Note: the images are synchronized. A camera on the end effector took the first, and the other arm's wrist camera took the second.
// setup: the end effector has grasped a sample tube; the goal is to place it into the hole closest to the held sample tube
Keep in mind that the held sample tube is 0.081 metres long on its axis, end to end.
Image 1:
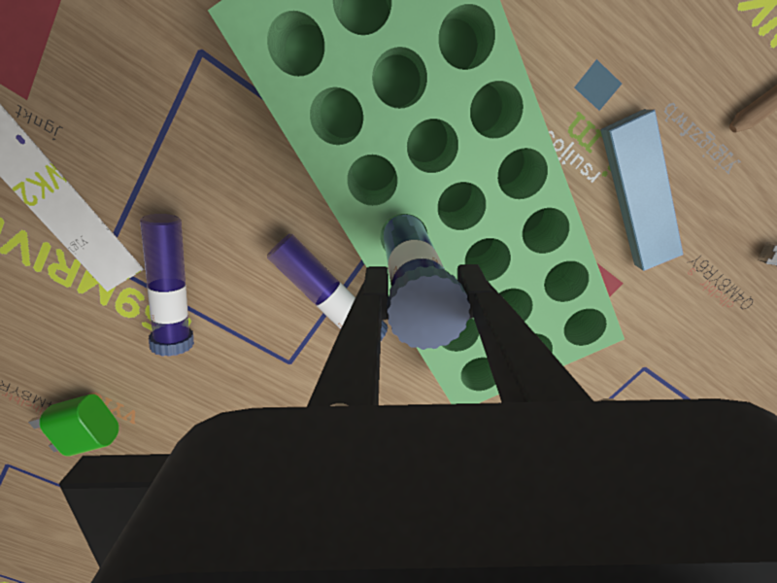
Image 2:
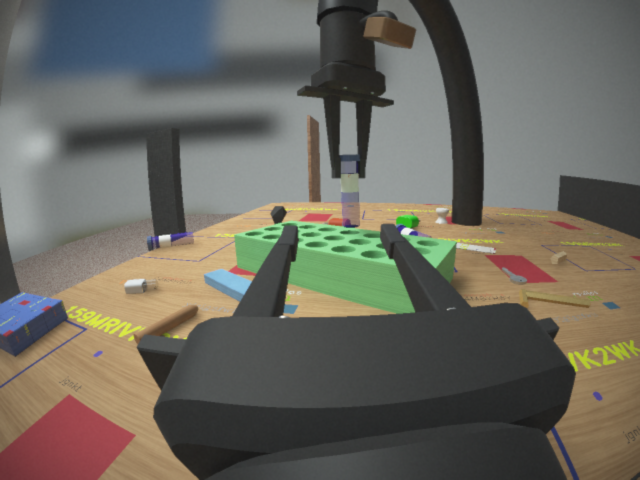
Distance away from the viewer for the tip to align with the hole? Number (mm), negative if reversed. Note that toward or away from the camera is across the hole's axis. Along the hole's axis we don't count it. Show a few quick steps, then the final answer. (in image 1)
Image 1: tip at (404, 234), hole at (404, 237)
Image 2: tip at (351, 226), hole at (349, 232)
Let g be the gap along the axis, d the offset away from image 1's camera, and s the offset to the right in image 1
s ≈ 0.3 mm
In image 1 it looks -1.2 mm out along the axis: 0.3 g + 0.95 d = -1.2
In image 2 it looks 7.0 mm out along the axis: 0.98 g + 0.17 d - 0.14 s = 7.0
Solving: g = 7.8 mm, d = -3.7 mm
=> 3.7
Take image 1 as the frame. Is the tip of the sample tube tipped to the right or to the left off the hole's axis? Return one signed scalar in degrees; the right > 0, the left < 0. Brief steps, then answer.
Tip at (404, 234)
50 mm back along its center line: (416, 274)
If it were straight, that would be at (411, 275)
The difference has a component of 5.5 px to the right
At about 2.75 px/mm, that's 5.5 / 2.75 = 2.0 mm
Its rear end leans asin(2.0 / 50) = 2° that way, so its tip points to the left
=> -2
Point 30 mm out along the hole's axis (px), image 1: (407, 258)
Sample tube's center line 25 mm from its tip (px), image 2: (350, 204)
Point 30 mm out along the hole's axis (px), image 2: (349, 206)
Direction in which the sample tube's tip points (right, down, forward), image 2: [0.06, 0.96, 0.27]
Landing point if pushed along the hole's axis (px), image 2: (351, 232)
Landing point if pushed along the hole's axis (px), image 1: (403, 229)
